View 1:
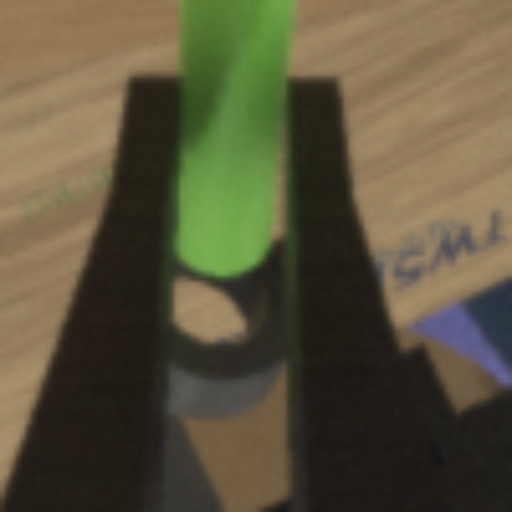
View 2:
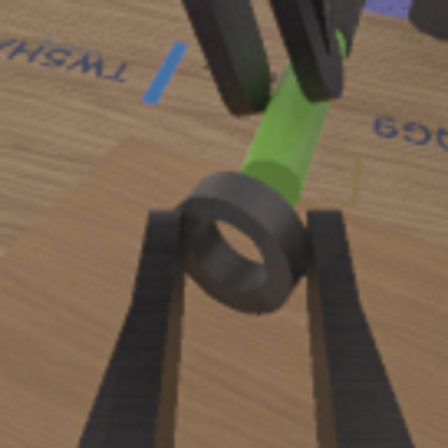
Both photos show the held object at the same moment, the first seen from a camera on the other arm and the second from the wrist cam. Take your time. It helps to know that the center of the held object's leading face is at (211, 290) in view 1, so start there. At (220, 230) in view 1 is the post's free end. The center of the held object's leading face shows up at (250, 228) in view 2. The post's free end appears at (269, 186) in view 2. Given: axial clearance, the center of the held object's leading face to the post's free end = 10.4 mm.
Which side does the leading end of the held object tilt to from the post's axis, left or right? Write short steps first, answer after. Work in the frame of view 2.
Leading end at (250, 228)
10 mm back along its center line: (216, 271)
If it were straight, that would be at (233, 275)
The difference has a component of 17.1 px left
At about 6.94 px/mm, that's 17.1 / 6.94 = 2.5 mm
Its tail end leans asin(2.5 / 10) = 14° that way, so its leading end points right
Answer: right
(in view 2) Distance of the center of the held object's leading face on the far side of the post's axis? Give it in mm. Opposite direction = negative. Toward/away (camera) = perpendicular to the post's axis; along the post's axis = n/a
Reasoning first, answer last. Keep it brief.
View 2: leading end at (250, 228), post at (269, 186)
View 1: leading end at (211, 290), post at (220, 230)
Let g be the gap along the axis, d the offset away from view 2's camera, and s the offset to the right in view 2
s ≈ -0.4 mm
In view 2 it looks 7.0 mm out along the axis: 0.65 g + 0.76 d = 7.0
In view 1 it looks 6.3 mm out along the axis: 0.6 g - 0.63 d - 0.49 s = 6.3
Solving: g = 10.5 mm, d = 0.3 mm
Answer: 0.3
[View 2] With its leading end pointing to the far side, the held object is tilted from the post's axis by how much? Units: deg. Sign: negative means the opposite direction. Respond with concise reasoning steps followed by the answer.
Leading end at (250, 228)
10 mm back along its center line: (216, 271)
If it were straight, that would be at (233, 275)
The difference has a component of 4.6 px to the far side
At about 4.97 px/mm, that's 4.6 / 4.97 = 0.9 mm
Its tail end leans asin(0.9 / 10) = 5° that way, so its leading end points to the near side
Answer: -5
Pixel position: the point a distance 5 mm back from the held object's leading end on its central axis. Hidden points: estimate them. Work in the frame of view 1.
(198, 319)
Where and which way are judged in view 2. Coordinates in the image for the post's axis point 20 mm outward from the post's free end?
(237, 273)
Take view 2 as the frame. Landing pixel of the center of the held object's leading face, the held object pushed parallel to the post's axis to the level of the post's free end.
(266, 186)
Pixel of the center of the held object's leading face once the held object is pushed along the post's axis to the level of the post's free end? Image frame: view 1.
(216, 230)
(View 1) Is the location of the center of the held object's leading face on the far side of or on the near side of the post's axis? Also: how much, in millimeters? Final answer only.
0.0 mm
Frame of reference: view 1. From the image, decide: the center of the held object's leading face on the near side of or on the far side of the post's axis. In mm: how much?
0.0 mm
